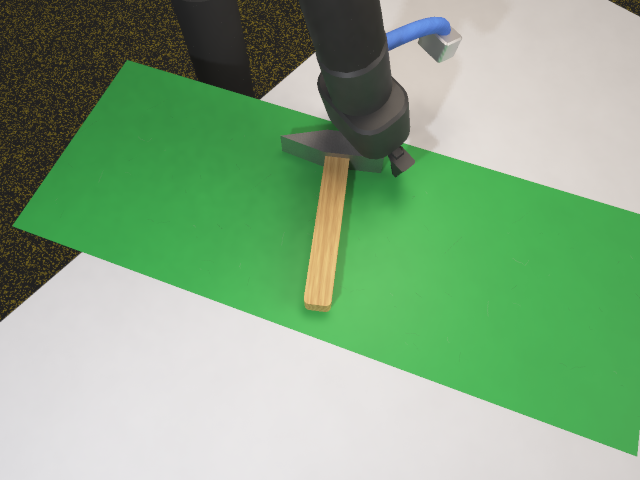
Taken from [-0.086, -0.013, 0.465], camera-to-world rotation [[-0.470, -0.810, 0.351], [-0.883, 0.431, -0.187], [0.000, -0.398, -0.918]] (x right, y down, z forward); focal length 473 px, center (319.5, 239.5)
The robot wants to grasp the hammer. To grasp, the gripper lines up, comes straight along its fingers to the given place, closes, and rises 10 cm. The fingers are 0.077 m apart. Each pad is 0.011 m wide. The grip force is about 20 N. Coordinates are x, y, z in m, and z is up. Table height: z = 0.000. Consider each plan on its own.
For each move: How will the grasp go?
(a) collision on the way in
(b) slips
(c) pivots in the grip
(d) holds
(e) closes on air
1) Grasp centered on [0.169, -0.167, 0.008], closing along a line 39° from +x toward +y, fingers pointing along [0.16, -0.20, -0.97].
a
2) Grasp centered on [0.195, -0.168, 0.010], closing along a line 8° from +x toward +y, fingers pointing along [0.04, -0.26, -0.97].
a
